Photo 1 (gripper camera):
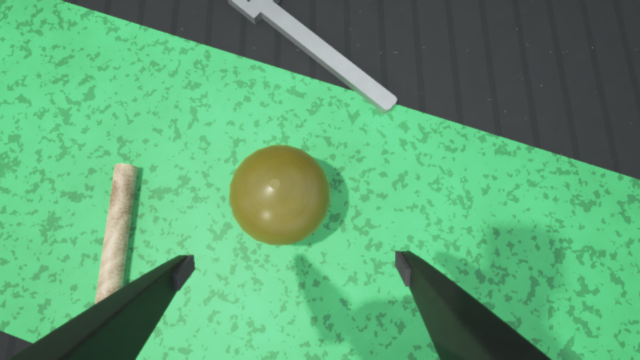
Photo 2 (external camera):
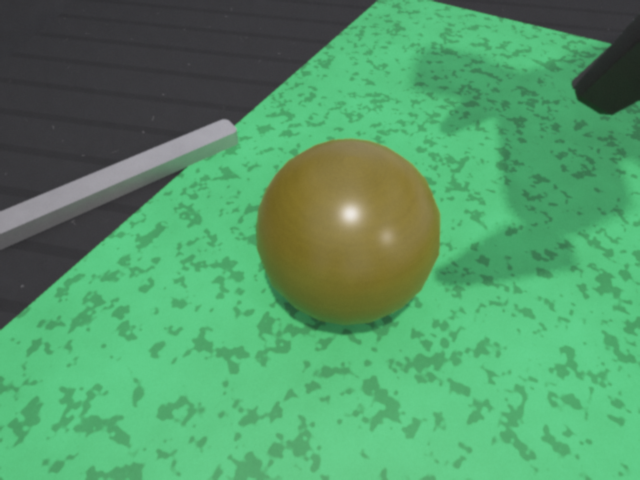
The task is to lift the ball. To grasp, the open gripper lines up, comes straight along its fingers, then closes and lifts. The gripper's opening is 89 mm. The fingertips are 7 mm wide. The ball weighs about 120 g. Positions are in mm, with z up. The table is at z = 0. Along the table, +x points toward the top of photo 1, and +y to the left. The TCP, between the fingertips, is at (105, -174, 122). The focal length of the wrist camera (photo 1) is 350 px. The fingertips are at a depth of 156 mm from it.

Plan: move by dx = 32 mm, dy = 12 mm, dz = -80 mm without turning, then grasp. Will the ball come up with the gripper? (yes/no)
yes
